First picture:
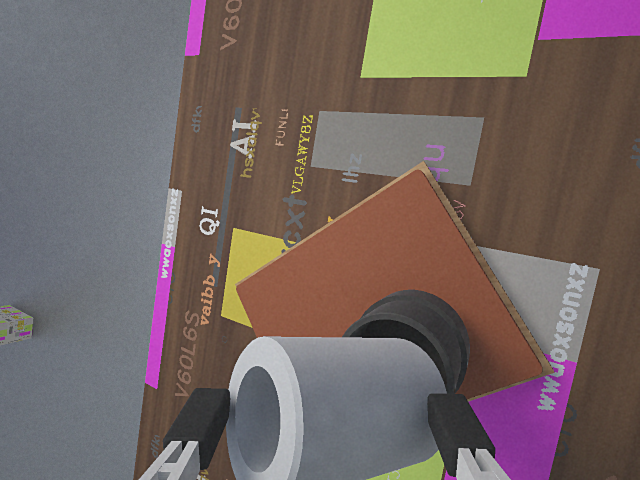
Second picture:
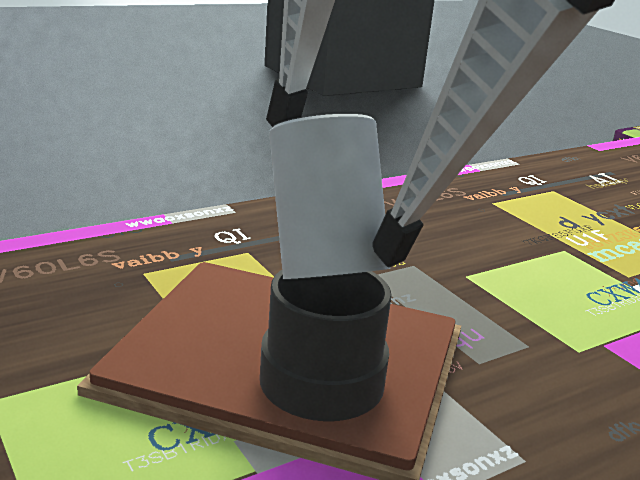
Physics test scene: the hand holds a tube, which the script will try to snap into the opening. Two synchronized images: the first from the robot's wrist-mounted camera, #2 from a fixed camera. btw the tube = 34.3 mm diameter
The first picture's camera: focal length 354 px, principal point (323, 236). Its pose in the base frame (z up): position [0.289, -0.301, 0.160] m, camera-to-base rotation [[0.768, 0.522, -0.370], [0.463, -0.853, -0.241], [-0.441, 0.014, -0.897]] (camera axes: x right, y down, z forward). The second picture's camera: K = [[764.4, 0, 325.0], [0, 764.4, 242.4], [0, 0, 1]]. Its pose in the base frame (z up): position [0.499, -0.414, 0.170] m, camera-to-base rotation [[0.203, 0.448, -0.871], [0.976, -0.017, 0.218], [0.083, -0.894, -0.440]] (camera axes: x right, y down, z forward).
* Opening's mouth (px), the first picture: (390, 373)
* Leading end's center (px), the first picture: (398, 397)
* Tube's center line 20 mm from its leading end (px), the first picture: (349, 403)
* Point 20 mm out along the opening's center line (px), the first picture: (370, 399)
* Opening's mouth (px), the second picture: (331, 287)
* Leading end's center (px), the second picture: (336, 273)
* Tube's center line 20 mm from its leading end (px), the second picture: (330, 211)
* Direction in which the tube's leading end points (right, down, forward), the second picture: [0.10, 1.00, -0.02]
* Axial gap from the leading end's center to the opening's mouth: 8.5 mm
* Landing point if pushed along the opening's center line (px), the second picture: (334, 296)
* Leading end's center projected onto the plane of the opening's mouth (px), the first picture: (405, 386)

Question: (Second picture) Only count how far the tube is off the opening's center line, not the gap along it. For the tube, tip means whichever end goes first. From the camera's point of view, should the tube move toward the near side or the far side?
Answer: Toward the far side.

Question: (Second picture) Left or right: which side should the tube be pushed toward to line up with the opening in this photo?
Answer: left

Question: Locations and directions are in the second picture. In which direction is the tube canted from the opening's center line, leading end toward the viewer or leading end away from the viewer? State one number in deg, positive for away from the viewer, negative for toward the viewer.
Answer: -27

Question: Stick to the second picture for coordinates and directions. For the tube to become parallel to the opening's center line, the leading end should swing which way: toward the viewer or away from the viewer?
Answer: Away

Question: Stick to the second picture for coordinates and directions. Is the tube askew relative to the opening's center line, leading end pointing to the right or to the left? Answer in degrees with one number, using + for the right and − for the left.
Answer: 11

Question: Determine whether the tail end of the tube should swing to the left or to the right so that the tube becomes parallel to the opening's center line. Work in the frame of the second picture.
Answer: Right
